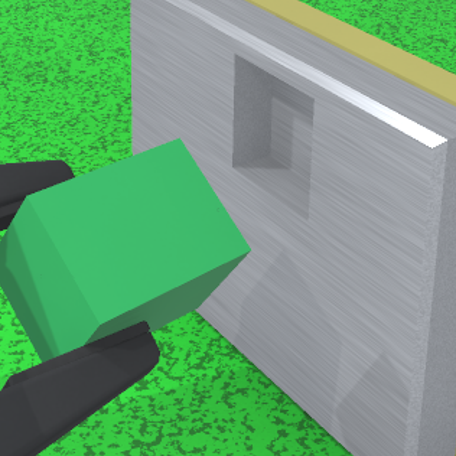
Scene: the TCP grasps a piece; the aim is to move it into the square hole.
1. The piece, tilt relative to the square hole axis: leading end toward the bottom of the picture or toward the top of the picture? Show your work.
Leading end at [189, 224]
30 mm back along its center line: [63, 281]
If it were straight, that would be at [52, 271]
The difference has a component of 12.3 px toward the bottom of the picture
At about 5.46 px/mm, that's 12.3 / 5.46 = 2.3 mm
Its back end leans asin(2.3 / 30) = 4° that way, so its leading end points toward the top of the picture
Answer: up
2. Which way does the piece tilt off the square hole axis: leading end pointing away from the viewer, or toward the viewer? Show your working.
If it were straight, the piece would be seen about 63° from end-on
It's seen about 57° from end-on
Its back end leans 63 - 57 = 6° toward the viewer, so its leading end points away from the viewer
Answer: away
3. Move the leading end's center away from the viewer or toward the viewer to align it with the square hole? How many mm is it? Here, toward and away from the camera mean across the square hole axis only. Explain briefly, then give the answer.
Leading end at [189, 224], square hole at [270, 135]
Gap along the axis ≈ 33.4 mm
Pushed straight in, it lands at [318, 180]
Its miss has a component of 31.5 px toward the viewer
Scale that way ≈ 2.46 px/mm
Offset = 31.5 / 2.46 = 12.8 mm
Answer: 12.8 mm away
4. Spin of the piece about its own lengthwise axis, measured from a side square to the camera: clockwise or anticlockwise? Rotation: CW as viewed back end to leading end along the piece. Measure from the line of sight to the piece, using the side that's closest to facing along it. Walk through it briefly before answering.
Across its leading end, its midline runs from [155, 171] to [223, 280]
Square to the camera, that would run from [163, 164] to [215, 286]
So it's rolled about 16° anticlockwise
Answer: anticlockwise
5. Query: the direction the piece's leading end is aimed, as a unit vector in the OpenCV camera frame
[0.72, -0.22, 0.66]
